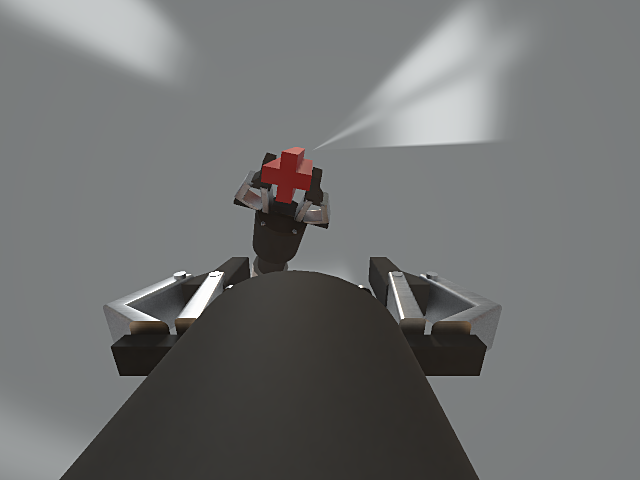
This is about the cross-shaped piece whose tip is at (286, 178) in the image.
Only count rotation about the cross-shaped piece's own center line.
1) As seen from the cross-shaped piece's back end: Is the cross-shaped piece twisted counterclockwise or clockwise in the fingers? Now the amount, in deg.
6° clockwise
